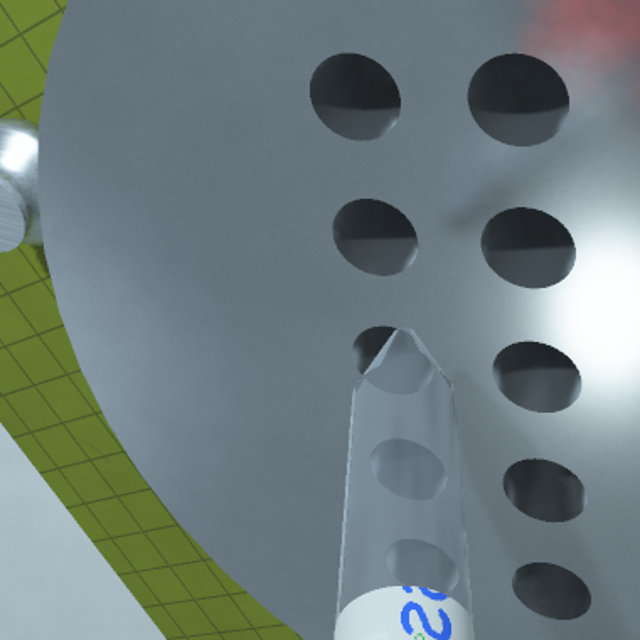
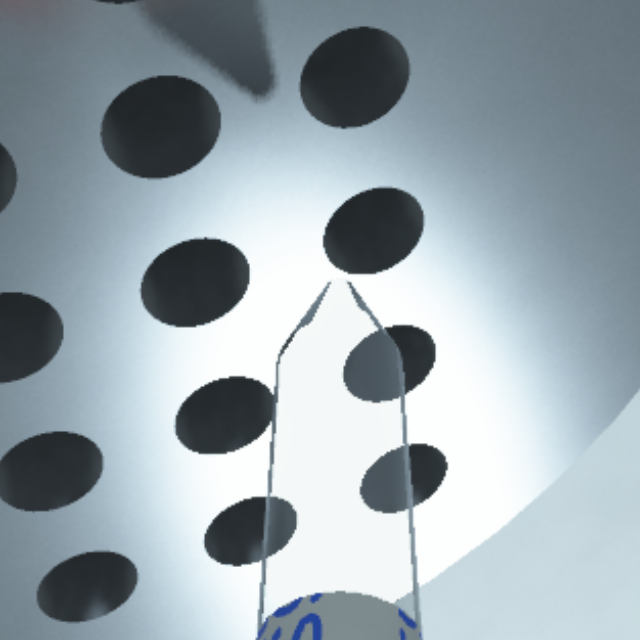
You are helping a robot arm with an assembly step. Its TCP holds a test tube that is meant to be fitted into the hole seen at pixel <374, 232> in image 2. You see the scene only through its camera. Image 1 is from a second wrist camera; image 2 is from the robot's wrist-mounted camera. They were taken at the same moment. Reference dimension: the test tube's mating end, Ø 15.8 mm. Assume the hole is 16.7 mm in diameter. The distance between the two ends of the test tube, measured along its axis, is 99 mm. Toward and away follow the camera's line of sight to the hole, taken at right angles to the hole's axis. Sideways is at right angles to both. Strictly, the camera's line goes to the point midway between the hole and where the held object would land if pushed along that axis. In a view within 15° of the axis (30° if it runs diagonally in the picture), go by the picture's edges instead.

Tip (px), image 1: [404, 336]
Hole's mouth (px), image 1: [374, 237]
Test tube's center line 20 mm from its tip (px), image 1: [404, 431]
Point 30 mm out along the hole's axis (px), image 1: [313, 346]
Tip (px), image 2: [339, 289]
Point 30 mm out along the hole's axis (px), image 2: [445, 372]
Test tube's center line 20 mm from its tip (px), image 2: [339, 404]
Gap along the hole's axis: 17.4 mm
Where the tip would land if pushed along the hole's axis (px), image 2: [306, 213]
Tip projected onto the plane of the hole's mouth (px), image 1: [431, 274]

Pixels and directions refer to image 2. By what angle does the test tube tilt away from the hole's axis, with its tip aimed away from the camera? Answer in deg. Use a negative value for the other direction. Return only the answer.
6

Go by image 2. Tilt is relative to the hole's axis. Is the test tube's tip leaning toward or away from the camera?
It's leaning away from the camera.

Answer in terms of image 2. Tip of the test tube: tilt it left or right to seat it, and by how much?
Left by 15°

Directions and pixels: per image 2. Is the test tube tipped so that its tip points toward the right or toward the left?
Its tip points toward the right.

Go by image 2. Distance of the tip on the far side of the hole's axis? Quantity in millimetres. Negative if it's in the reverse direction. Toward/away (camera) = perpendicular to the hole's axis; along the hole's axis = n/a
-9.3

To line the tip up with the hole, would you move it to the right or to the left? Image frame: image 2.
Right
